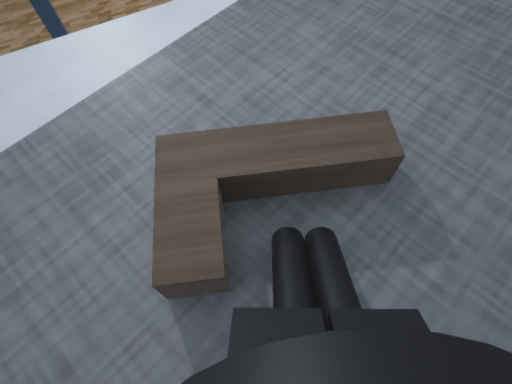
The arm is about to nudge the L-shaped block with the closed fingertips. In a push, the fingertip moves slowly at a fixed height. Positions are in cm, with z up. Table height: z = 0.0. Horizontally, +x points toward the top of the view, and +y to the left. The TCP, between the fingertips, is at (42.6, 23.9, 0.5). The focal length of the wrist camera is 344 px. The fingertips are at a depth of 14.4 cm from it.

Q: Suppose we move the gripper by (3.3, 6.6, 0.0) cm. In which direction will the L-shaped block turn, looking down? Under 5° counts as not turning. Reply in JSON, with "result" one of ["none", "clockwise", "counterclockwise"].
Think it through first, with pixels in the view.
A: The push goes from (303, 238) to (158, 173).
In the view, it goes mostly left.
The center of mass is at (254, 180). Projected to the push's height, it's at (255, 187).
The push's line passes below the center of mass.
Pushing left, below the center of mass, turns it clockwise.
Answer: {"result": "clockwise"}
